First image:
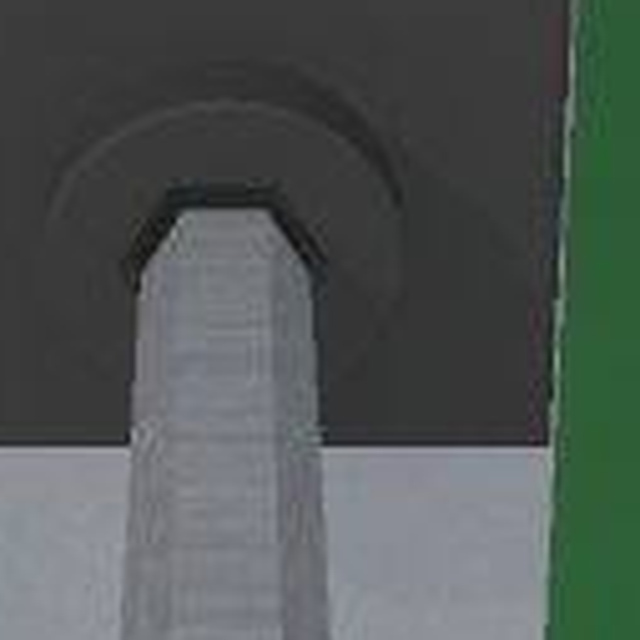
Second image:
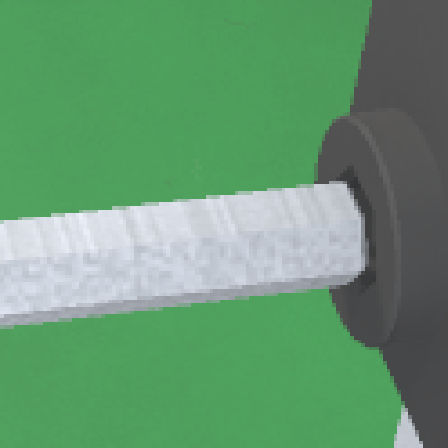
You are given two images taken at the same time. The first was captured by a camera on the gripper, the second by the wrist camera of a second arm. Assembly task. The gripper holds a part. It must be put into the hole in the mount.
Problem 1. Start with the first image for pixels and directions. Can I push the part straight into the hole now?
Yes. It's lined up and straight, so slide it straight in.
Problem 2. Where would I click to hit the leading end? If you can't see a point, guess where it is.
(225, 270)
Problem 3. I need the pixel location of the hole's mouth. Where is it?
(224, 268)
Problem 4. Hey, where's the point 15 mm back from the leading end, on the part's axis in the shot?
(225, 444)
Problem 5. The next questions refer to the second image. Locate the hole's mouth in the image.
(353, 232)
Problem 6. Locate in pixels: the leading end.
(351, 233)
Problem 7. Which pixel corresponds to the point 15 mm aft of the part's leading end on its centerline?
(182, 253)
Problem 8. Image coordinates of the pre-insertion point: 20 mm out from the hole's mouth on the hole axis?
(127, 259)
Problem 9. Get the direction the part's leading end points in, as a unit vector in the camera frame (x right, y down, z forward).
[0.99, -0.12, 0.12]
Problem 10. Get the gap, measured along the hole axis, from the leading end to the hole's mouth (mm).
0.2
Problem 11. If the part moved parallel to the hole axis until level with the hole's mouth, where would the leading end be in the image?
(353, 232)
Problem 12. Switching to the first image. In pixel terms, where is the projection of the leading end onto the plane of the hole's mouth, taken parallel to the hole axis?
(225, 268)
